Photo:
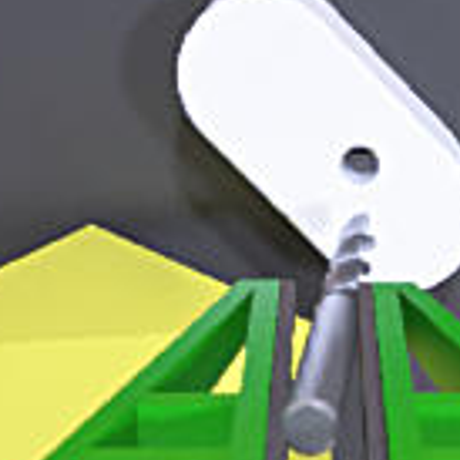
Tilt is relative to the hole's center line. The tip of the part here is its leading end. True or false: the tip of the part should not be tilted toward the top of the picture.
False

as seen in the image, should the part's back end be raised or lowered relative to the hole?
it should be lowered.

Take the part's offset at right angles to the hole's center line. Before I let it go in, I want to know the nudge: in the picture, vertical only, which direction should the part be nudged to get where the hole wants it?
Up

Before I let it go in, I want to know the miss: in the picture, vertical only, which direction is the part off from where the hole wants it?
Down

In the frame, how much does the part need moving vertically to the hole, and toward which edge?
5 mm, toward the top edge

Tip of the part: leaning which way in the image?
Right

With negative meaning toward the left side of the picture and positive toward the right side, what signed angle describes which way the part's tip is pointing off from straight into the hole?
+3°

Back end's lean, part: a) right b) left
b
